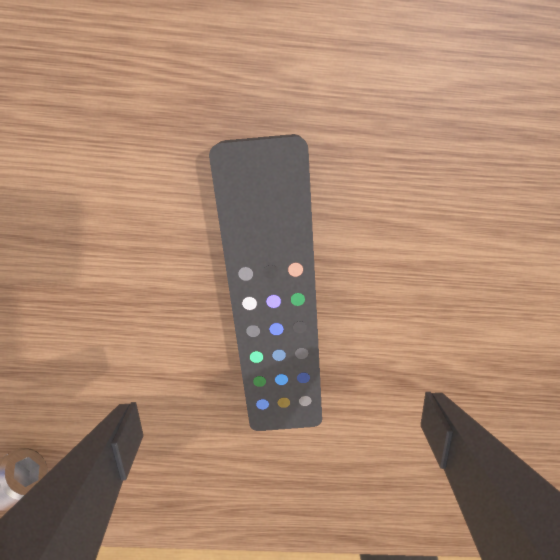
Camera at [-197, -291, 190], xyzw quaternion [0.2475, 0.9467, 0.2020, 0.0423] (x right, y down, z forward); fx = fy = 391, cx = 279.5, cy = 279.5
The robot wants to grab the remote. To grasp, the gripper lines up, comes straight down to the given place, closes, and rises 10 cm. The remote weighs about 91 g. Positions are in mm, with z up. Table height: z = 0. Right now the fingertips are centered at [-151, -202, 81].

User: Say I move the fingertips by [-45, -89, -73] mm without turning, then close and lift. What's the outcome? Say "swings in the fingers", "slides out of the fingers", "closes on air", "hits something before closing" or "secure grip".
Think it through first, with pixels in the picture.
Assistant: Open fingertips: [151, 112] and [387, 105]
Their height above the table: 8 mm
Way in: clear.
Between the pads: nothing. They close 3 mm to the side of it.
Answer: closes on air

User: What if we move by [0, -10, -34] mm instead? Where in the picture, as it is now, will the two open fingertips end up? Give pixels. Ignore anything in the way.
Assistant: [150, 345] and [386, 337]
